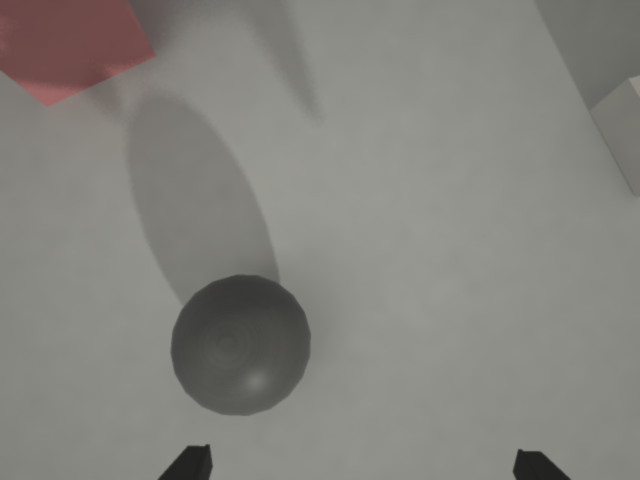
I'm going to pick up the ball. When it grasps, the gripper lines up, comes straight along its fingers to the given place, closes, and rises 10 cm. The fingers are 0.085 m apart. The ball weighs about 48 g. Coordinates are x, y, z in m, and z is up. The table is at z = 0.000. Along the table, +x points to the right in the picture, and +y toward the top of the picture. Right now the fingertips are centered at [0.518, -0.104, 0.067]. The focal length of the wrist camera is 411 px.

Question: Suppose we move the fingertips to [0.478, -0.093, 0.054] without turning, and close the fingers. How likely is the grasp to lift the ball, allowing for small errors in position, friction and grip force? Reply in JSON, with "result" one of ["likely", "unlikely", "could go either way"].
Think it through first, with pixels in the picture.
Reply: Open fingertips: [101, 402] and [365, 406]
Their height above the table: 0.054 m
Way in: clear.
Between the pads: nothing. They close 0.006 m short of it.
Answer: {"result": "unlikely"}
